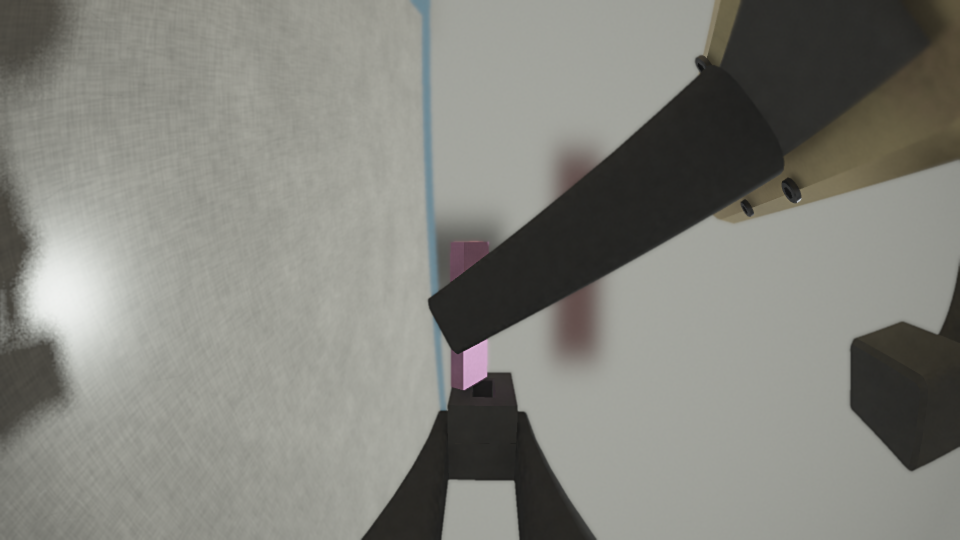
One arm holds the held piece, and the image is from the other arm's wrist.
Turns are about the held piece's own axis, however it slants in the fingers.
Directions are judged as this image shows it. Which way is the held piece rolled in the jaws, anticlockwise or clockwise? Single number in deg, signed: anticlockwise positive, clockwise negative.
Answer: -8
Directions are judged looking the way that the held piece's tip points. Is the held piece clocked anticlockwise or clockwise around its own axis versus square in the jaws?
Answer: clockwise
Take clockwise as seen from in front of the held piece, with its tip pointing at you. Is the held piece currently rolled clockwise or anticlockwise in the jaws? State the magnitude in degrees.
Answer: anticlockwise, 8°
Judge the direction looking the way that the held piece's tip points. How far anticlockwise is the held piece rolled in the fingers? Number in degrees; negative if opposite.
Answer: -8
